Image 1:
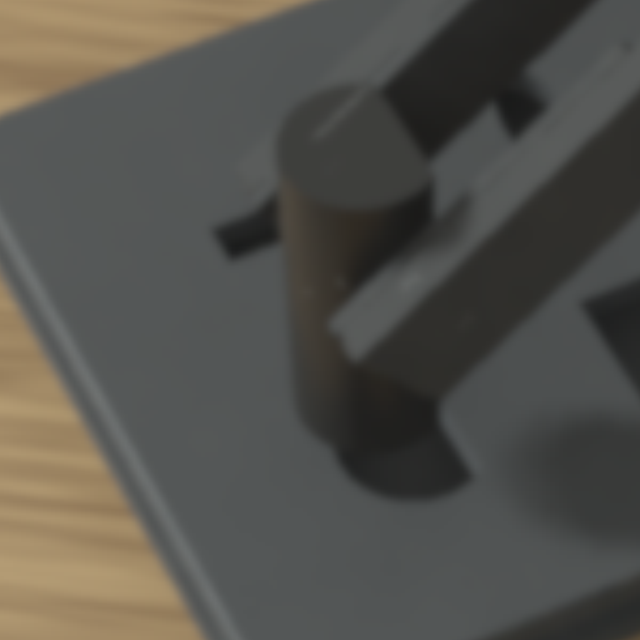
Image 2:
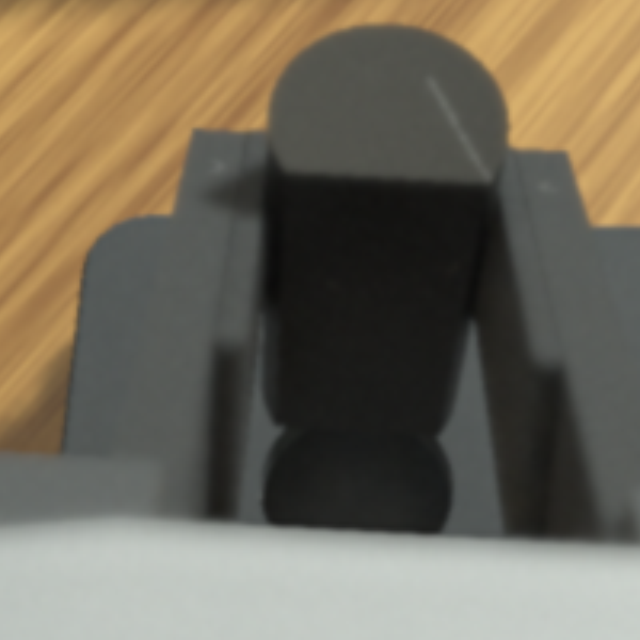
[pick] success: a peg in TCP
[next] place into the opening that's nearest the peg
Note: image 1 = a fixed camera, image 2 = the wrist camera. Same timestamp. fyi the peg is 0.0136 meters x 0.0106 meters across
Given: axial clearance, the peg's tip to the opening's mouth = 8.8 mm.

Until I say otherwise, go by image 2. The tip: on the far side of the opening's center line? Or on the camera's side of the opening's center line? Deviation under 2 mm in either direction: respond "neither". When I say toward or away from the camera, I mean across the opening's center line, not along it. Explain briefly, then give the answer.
Image 2: tip at (359, 381), opening at (356, 486)
Image 1: tip at (371, 391), opening at (411, 436)
Let g be the gap along the axis, d the offset away from image 2's camera, and s the offset to the right in image 2
s ≈ 0.2 mm
In image 2 it looks 7.1 mm out along the axis: 0.42 g + 0.91 d = 7.1
In image 1 it looks 3.7 mm out along the axis: 0.58 g - 0.4 d + 0.71 s = 3.7
Solving: g = 8.7 mm, d = 3.8 mm
Answer: Far side
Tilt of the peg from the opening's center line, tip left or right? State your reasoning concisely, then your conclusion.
Tip at (359, 381)
30 mm back along its center line: (387, 131)
If it were straight, that would be at (358, 134)
The difference has a component of 29.3 px right
At about 17.8 px/mm, that's 29.3 / 17.8 = 1.6 mm
Its top leans asin(1.6 / 30) = 3° that way, so its tip points left
Answer: Left
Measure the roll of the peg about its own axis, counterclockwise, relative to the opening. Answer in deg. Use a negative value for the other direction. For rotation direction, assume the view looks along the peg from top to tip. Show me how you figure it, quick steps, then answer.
Across its tip, its midline runs from (261, 375) to (457, 387)
Matched to the opening, that would run from (261, 376) to (457, 386)
So it's rolled about 0°
Answer: 0
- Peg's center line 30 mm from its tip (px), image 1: (360, 155)
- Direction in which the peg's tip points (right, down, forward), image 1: [0.03, 0.64, 0.77]
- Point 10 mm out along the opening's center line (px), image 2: (356, 423)
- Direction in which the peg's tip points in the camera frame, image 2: [-0.05, 0.54, 0.84]
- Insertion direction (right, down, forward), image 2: [0.00, 0.54, 0.84]
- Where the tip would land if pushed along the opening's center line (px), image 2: (359, 437)
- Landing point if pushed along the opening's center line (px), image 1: (371, 451)
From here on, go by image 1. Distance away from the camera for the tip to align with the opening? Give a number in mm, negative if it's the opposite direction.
1.7
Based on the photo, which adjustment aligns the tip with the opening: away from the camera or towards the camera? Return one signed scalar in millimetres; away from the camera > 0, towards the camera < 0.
1.7
